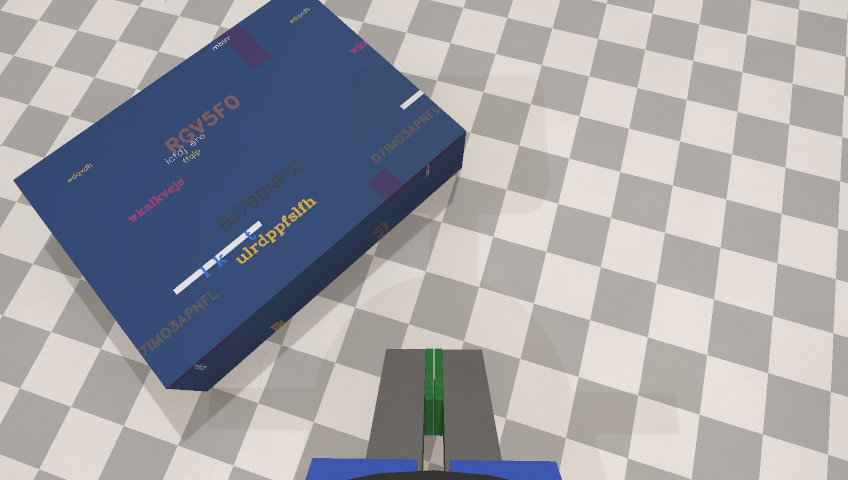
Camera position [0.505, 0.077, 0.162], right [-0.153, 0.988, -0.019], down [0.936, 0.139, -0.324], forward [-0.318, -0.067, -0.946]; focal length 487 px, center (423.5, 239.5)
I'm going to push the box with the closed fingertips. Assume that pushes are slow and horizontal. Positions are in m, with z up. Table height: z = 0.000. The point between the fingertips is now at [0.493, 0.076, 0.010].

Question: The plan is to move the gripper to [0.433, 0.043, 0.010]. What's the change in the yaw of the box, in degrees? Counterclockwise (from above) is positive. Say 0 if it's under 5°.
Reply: 21
